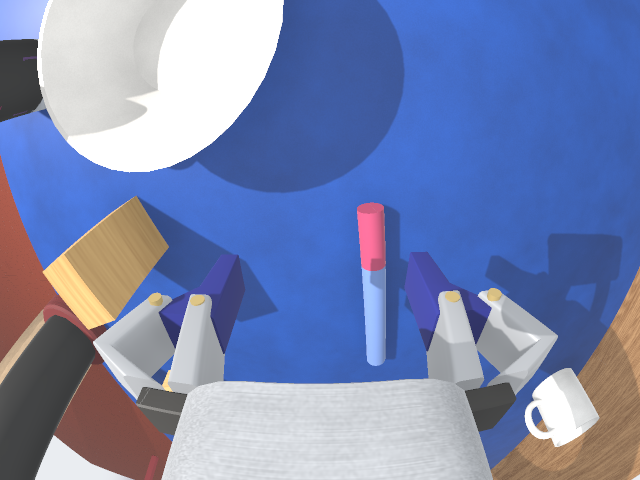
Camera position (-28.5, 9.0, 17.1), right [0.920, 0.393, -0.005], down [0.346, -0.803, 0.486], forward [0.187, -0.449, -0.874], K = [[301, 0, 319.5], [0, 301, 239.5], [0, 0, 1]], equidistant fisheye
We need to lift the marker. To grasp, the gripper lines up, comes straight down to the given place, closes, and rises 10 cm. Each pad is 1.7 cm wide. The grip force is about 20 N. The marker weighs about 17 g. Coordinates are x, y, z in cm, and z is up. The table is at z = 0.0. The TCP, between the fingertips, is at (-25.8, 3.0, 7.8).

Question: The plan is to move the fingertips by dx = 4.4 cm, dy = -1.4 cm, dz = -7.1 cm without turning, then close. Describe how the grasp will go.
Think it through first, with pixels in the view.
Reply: Open fingertips: (327, 248) and (425, 246)
Their height above the table: 0.7 cm
Way in: clear.
The fingers overlap it by 0.9 cm from their tips.
Width at the pads: 1.6 cm
Once gripped, the pads press on it head-on.
Weight: about 17 g
Center of mass: (374, 298), 4.1 cm horizontally from the middle of where it's gripped
The pads can hold that.
Answer: It's held firmly, and lifts cleanly.

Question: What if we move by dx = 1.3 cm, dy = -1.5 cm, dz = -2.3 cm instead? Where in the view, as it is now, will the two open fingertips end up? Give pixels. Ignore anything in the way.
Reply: (270, 277) and (402, 275)

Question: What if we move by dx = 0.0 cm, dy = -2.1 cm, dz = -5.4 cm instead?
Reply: (253, 245) and (365, 244)

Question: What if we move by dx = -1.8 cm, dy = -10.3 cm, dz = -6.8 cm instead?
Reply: (207, 313) and (289, 315)

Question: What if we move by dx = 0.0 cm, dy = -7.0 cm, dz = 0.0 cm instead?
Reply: (212, 368) and (332, 372)
